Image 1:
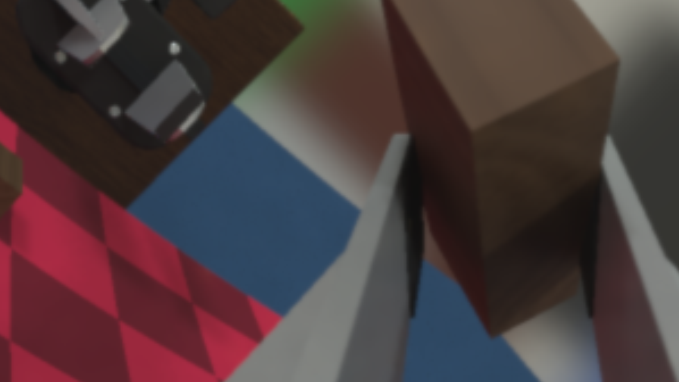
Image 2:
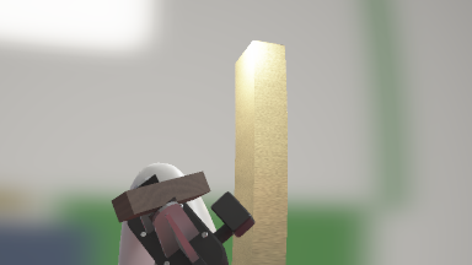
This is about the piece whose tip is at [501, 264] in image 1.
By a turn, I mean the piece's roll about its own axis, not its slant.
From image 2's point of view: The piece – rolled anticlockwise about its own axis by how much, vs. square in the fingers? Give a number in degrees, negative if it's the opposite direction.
-29
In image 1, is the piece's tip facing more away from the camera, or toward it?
away
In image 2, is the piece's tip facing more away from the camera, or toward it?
toward
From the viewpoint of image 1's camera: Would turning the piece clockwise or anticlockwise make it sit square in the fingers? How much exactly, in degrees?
clockwise, 29 deg
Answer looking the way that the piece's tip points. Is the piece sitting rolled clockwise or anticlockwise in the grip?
anticlockwise
